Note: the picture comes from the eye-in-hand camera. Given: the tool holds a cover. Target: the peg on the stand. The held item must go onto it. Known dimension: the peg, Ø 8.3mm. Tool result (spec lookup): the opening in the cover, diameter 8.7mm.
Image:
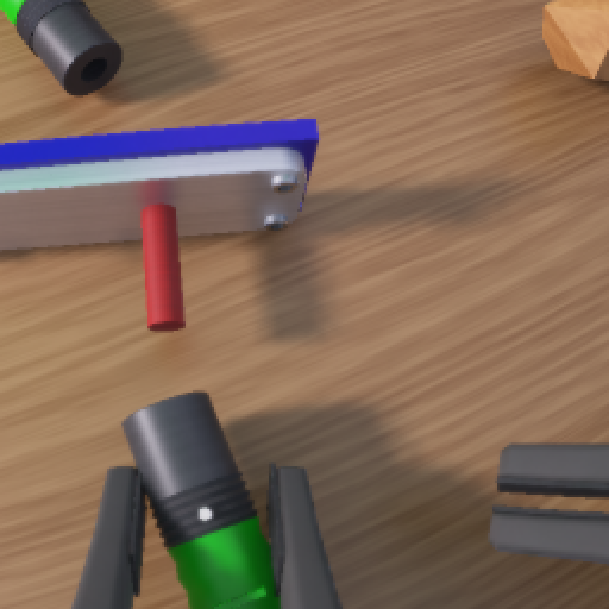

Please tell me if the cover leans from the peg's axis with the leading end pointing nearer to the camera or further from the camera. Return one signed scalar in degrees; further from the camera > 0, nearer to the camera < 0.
1
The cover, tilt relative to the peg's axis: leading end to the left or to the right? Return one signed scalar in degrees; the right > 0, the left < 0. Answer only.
-16
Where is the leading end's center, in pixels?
(164, 408)
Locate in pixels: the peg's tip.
(166, 326)
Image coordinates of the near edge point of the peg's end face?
(166, 321)
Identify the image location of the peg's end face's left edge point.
(148, 328)
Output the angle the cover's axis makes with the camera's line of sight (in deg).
79°
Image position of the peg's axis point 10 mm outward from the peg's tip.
(169, 370)
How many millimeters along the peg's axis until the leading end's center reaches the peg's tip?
18 mm
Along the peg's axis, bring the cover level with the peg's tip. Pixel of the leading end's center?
(158, 327)
